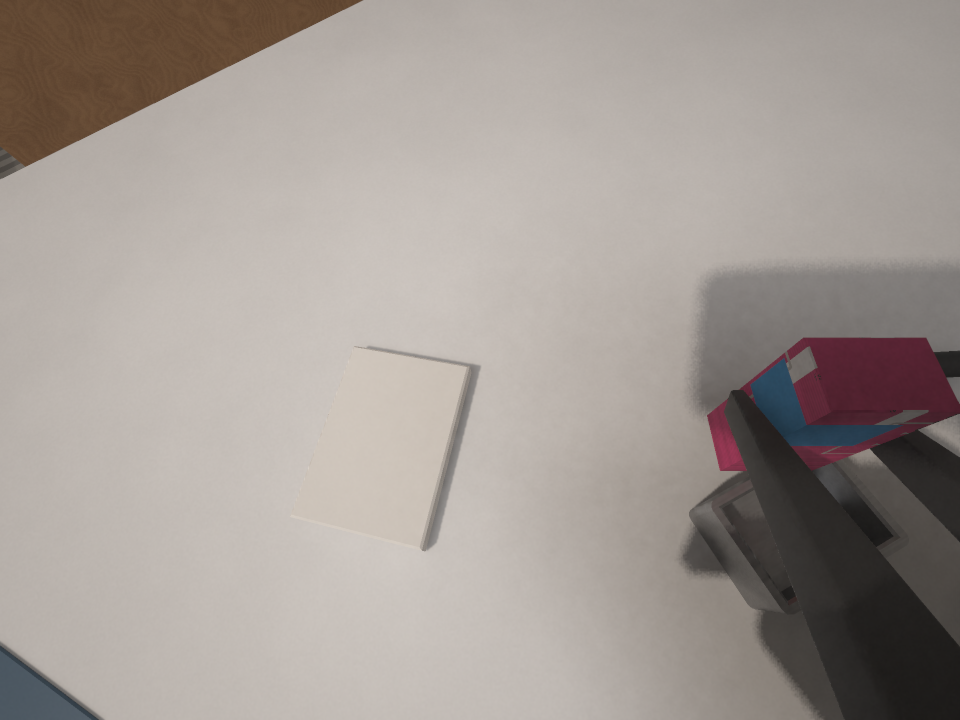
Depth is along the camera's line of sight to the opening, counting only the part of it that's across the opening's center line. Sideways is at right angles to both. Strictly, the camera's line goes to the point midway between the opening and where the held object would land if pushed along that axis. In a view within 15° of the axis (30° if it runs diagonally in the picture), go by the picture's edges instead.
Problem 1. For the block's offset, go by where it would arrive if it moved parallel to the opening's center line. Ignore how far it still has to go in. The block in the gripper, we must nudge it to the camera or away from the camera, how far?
Away from the camera, 1.8 mm.
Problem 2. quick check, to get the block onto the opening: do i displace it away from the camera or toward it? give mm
away from the camera, 1.8 mm
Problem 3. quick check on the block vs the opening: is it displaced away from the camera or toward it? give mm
toward the camera, 1.8 mm
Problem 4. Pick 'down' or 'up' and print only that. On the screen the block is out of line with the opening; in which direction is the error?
up
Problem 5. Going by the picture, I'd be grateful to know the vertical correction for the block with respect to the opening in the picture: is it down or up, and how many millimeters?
Down, 17.3 mm
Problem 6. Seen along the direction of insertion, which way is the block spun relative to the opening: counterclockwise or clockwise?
It's spun clockwise.
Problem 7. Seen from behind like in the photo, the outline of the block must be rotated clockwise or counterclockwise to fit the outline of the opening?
counterclockwise
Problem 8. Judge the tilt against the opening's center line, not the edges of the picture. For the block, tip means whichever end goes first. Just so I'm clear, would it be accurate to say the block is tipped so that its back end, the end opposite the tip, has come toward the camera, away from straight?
No
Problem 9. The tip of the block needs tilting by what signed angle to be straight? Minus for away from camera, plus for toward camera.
-6°
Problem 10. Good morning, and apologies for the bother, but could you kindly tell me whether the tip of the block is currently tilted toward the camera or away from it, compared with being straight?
Toward
